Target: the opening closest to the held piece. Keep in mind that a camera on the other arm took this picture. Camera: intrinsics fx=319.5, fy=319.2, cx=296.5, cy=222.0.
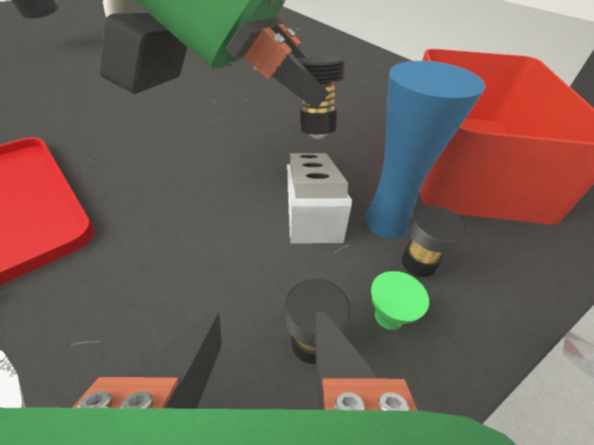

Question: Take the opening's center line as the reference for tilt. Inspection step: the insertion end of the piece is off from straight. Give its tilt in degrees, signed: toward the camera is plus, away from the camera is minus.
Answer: -11°
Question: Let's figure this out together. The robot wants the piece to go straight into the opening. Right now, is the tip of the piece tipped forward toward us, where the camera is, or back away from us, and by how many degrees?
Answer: Back away from us, 11 degrees.
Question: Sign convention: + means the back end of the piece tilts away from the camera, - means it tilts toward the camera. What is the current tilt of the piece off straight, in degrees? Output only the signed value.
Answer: -11
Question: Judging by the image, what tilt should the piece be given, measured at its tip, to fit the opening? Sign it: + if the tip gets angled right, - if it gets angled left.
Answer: -2°
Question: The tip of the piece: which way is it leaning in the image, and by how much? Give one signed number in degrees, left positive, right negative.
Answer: -2°
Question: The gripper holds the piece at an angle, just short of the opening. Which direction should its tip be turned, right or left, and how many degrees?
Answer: Left, 2 degrees
